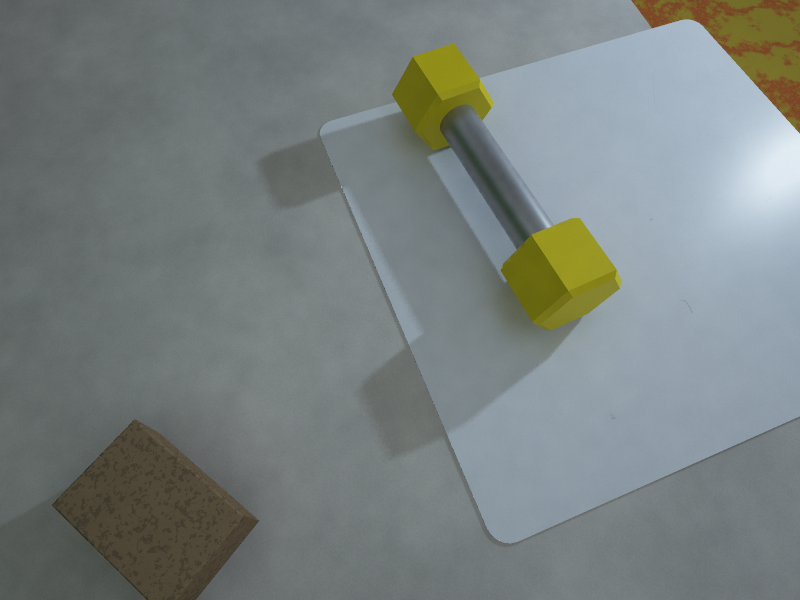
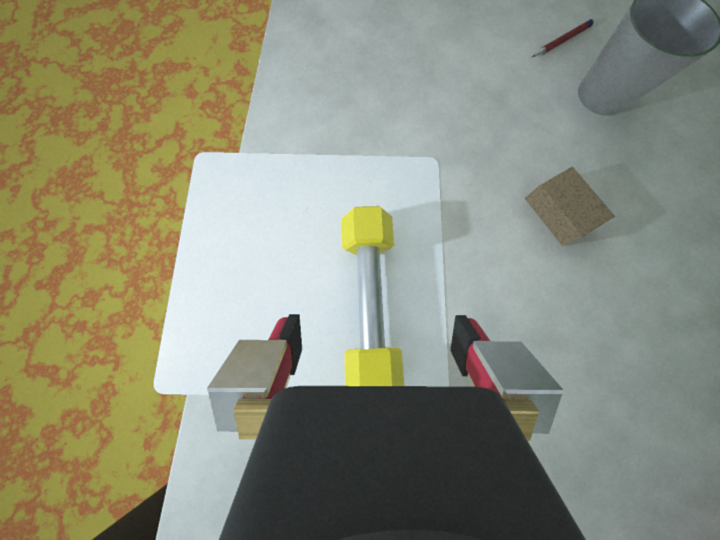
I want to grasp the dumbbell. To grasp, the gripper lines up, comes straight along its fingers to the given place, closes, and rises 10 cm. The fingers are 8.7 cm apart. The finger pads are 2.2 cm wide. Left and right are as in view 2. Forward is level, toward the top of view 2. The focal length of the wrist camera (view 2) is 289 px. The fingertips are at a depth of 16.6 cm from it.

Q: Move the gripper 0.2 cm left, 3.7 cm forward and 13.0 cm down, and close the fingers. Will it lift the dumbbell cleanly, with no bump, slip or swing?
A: Yes

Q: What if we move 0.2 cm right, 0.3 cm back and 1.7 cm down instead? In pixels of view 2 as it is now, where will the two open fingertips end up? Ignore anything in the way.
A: (308, 337) and (446, 338)

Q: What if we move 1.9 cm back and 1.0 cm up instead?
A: (296, 369) and (460, 370)

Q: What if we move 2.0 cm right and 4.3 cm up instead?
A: (328, 329) and (529, 330)

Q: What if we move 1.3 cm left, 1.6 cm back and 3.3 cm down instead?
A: (291, 357) and (420, 358)
